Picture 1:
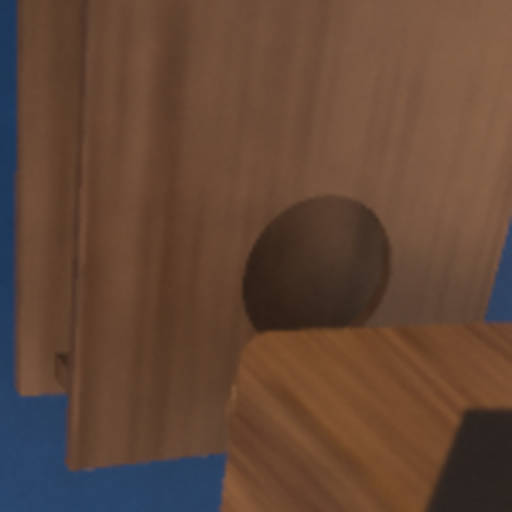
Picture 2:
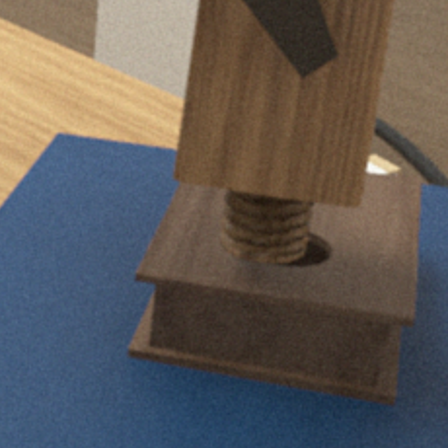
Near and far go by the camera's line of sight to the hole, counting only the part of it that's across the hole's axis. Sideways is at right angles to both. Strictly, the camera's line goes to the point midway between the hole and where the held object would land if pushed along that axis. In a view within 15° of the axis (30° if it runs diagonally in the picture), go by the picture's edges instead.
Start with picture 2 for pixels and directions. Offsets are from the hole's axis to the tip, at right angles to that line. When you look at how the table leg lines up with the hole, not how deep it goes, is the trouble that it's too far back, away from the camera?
No
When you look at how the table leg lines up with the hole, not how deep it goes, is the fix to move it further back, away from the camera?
Yes
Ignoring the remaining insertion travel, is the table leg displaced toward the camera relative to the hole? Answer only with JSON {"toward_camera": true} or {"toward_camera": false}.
{"toward_camera": true}
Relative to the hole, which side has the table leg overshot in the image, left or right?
Left
